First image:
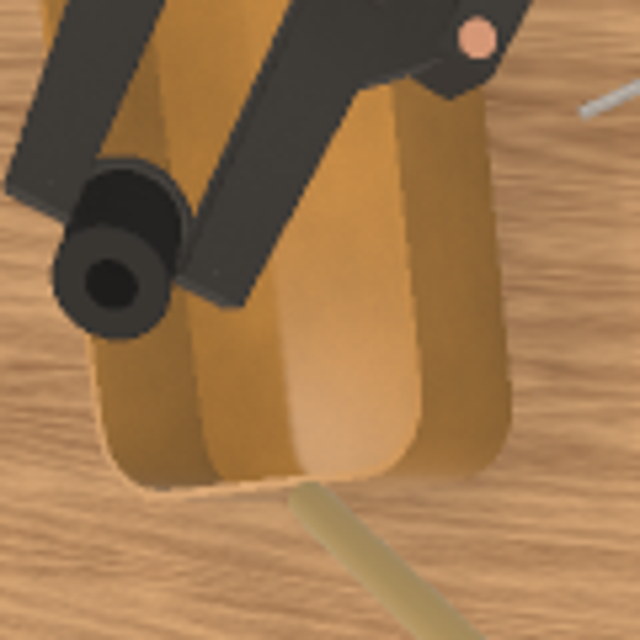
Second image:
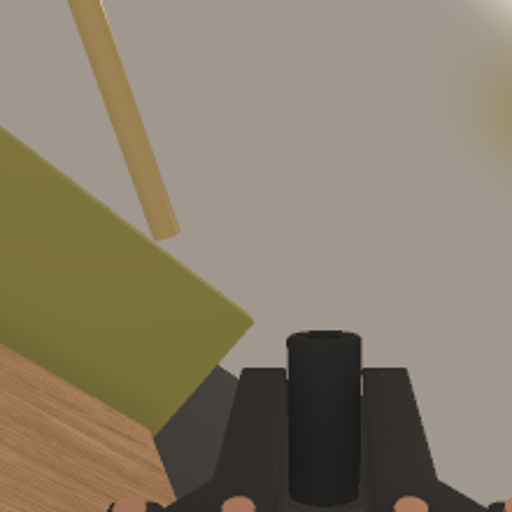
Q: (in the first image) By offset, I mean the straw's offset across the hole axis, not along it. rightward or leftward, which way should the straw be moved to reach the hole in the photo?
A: leftward
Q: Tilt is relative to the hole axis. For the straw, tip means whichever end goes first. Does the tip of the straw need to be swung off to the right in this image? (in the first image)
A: Yes.
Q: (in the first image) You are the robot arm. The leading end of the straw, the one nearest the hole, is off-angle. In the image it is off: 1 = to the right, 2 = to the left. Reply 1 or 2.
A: 2
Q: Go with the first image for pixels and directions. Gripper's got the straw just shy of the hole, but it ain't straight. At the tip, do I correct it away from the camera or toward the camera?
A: Toward
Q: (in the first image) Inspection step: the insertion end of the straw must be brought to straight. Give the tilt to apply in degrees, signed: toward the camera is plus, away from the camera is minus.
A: 5°
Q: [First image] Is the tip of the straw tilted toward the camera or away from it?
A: away
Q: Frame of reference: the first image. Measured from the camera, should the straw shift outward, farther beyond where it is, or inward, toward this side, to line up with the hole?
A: Inward
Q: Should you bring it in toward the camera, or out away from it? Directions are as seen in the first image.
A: In toward the camera
